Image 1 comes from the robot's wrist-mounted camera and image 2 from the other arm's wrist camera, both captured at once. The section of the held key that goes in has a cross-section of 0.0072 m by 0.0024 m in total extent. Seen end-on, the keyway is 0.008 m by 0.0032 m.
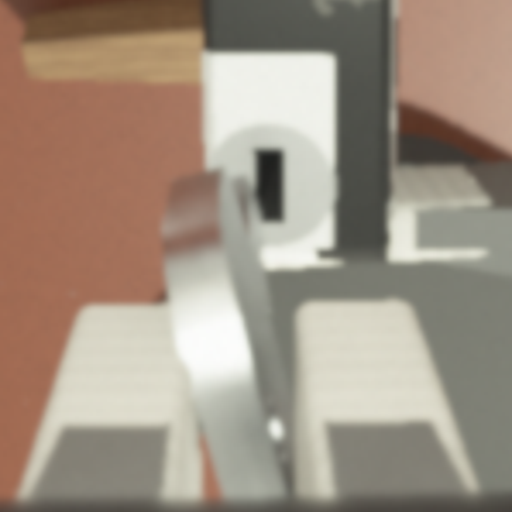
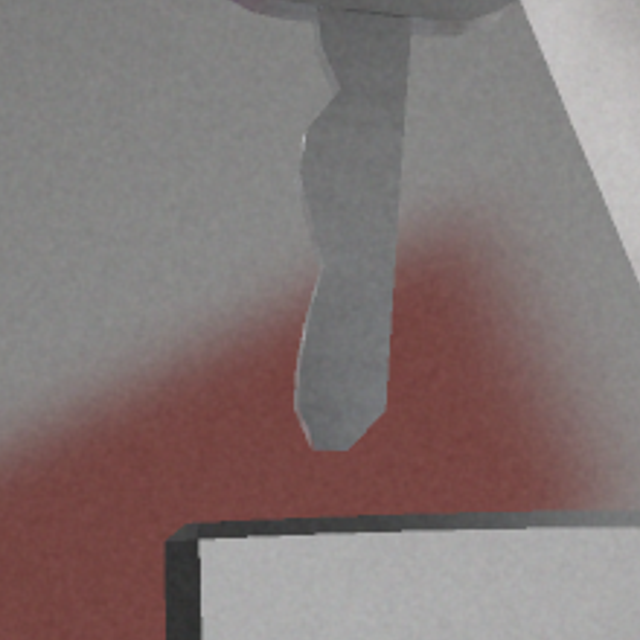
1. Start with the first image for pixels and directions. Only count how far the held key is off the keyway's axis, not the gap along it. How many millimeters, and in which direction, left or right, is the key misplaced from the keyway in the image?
2 mm, left

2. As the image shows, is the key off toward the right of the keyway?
No

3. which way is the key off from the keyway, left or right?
left

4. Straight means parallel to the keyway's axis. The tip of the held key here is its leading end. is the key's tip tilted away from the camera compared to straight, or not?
yes

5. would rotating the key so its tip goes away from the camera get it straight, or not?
no

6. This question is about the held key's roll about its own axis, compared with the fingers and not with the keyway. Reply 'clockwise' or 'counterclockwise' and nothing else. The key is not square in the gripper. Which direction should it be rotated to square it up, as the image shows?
clockwise

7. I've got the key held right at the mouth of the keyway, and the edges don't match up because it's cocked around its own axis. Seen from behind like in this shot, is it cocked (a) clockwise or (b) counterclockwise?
b

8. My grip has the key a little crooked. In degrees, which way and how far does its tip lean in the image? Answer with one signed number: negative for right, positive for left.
5°
